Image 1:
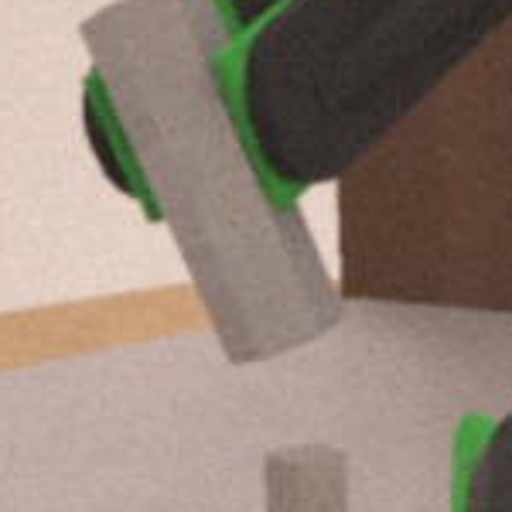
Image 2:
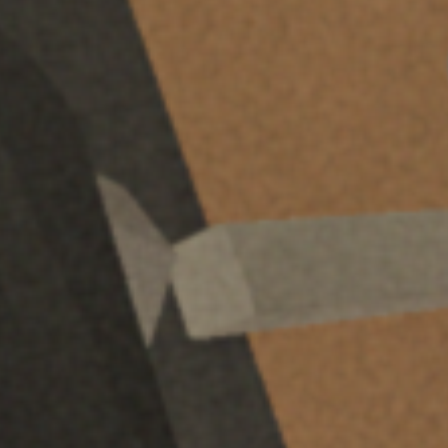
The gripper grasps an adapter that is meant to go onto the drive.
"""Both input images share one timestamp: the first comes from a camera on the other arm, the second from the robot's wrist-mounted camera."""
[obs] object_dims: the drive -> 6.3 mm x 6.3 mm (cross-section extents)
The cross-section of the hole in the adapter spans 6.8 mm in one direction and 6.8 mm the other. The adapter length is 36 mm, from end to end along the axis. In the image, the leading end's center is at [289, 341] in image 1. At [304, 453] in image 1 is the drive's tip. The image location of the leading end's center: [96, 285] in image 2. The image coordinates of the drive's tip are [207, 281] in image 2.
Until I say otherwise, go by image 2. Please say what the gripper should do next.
Tilt the adapter's back end 18 deg toward the bottom of the picture and 9 deg to the far side, pivoting on its leading end. Shift the adapter 1.6 mm to the far side. Then push it straight on.
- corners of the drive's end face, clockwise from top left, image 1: [261, 453], [311, 442], [347, 453], [296, 465]
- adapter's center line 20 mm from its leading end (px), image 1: [207, 155]
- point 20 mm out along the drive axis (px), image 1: [295, 260]
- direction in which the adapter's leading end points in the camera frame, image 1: [0.37, 0.90, 0.25]
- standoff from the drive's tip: 11.5 mm
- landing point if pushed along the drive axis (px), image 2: [224, 273]
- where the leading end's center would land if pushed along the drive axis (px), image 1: [295, 450]
